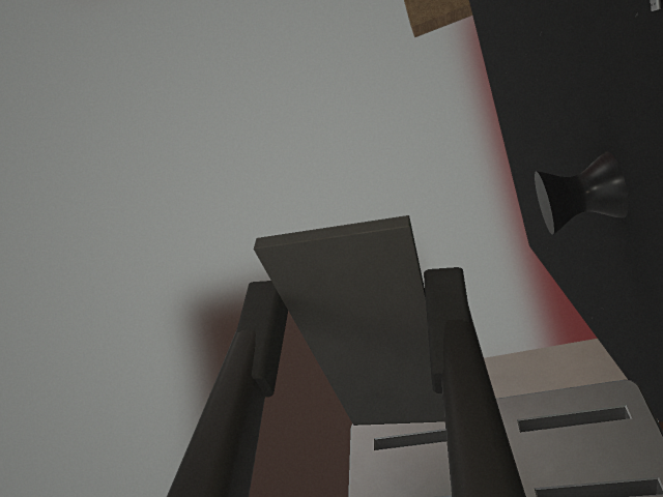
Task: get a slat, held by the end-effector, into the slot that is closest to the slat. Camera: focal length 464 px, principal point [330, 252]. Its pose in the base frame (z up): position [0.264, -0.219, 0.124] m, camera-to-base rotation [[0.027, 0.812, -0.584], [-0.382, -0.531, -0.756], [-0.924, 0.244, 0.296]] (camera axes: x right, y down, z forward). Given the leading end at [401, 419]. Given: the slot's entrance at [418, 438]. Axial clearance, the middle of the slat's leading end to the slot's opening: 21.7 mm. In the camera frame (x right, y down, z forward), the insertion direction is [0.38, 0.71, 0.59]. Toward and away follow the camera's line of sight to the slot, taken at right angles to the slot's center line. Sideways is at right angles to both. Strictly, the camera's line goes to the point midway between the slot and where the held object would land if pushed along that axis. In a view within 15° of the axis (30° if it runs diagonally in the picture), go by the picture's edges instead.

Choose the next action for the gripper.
Swing the slat's back end 4° left and 8° farther from the camera, pivoting on its leading end. Turn it 2° counterclockwise, as seen from its back end. Move the slat 1.9 mm right and 2.8 mm farther from the camera. Then slide it straight in.

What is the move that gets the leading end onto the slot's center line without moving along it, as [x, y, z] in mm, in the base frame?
[-3.2, -0.8, -0.5]

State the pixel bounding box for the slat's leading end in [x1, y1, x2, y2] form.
[353, 412, 451, 425]

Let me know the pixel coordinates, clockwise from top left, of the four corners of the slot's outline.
[374, 439], [463, 427], [465, 438], [375, 449]

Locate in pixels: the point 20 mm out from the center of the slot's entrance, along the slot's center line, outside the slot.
[403, 412]

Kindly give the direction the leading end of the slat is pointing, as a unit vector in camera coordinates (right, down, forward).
[0.27, 0.67, 0.69]

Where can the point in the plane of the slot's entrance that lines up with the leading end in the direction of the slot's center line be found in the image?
[417, 447]
